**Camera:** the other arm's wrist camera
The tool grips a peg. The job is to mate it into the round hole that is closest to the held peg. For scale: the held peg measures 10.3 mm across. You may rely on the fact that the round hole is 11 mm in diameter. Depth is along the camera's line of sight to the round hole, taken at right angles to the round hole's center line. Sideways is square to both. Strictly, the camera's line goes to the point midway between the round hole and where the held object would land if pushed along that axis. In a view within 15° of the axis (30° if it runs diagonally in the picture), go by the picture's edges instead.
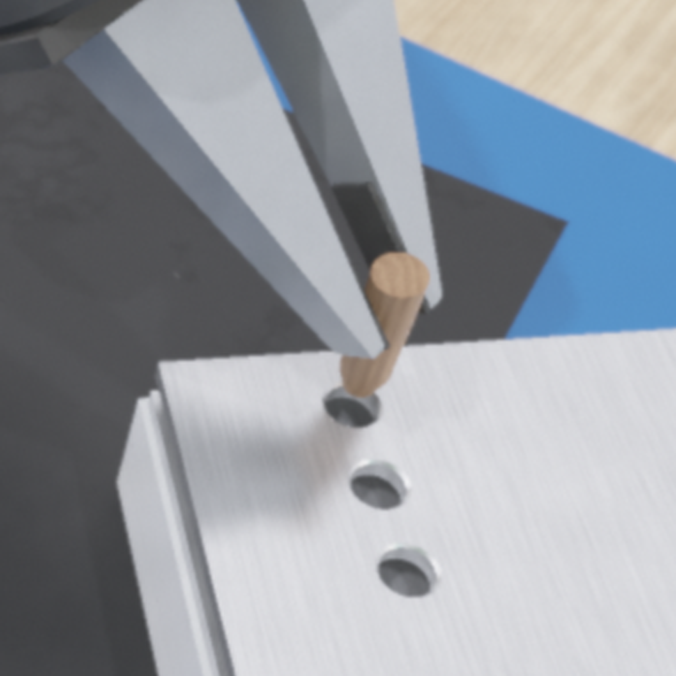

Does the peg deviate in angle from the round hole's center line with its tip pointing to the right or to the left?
right
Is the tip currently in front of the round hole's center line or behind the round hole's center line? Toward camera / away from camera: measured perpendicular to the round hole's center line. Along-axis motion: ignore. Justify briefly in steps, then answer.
Tip at [359, 384], round hole at [352, 404]
Gap along the axis ≈ 3.0 mm
Pushed straight in, it lands at [355, 393]
Its miss has a component of 11.6 px away from the viewer
Scale that way ≈ 3.73 px/mm
Offset = 11.6 / 3.73 = 3.1 mm
=> behind
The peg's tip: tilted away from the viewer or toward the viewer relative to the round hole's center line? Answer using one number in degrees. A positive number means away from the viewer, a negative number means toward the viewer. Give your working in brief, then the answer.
If it were straight, the peg would be seen about 41° from end-on
It's seen about 34° from end-on
Its tail end leans 41 - 34 = 7° toward the viewer, so its tip points away from the viewer
=> 7
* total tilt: 7°
